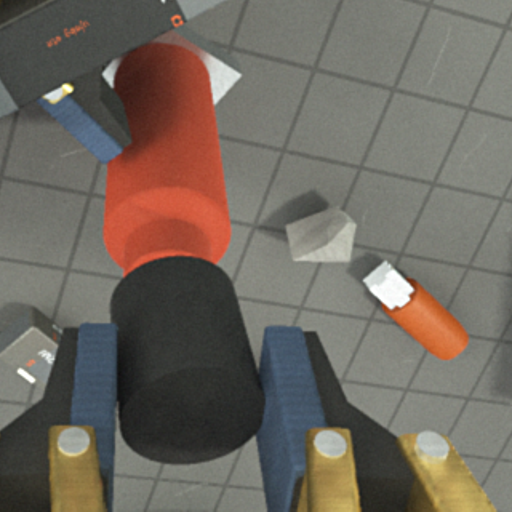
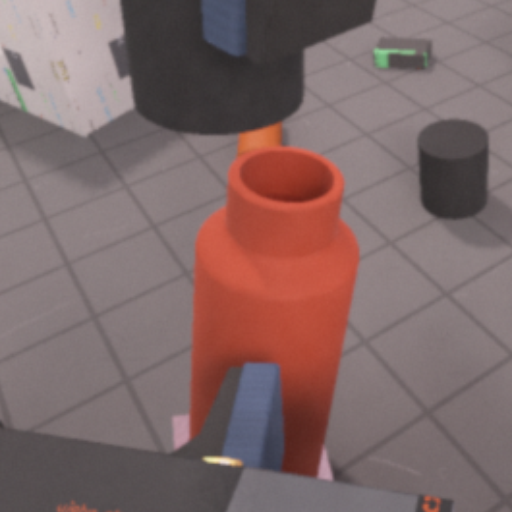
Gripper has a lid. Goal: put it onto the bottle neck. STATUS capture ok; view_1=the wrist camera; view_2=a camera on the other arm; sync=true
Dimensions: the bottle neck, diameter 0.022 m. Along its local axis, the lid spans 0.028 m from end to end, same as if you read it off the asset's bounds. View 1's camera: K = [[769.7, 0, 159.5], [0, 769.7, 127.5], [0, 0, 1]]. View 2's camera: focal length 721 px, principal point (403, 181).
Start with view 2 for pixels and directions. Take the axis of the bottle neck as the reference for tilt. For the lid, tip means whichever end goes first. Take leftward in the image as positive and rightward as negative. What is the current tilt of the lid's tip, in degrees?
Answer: -5.9°
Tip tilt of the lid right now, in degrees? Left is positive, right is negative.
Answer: -5.9°
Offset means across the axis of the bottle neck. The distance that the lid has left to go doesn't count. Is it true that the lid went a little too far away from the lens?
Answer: No
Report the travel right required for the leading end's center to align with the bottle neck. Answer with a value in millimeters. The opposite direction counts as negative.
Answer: 12
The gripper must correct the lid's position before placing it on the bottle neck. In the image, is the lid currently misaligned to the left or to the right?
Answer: To the left
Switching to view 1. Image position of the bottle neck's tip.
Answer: (169, 284)
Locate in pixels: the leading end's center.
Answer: (172, 302)
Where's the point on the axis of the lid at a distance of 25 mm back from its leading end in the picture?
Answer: (191, 405)
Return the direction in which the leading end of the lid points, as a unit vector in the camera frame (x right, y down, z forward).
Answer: [-0.11, -0.53, 0.84]
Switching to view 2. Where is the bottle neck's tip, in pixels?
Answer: (287, 175)
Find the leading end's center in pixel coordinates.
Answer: (220, 97)
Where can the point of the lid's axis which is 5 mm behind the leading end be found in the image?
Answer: (218, 67)
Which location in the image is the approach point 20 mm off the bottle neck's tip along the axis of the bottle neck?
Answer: (298, 80)
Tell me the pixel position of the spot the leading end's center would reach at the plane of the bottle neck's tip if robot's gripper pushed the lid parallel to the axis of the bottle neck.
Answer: (215, 211)
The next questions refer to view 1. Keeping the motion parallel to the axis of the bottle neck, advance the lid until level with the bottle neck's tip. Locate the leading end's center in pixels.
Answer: (169, 228)
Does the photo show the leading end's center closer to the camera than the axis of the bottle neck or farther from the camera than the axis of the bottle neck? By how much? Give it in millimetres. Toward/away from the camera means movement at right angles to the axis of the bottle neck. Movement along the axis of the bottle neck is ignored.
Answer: Closer, 18 mm
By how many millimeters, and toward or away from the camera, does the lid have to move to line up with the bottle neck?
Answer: 18 mm away from the camera.
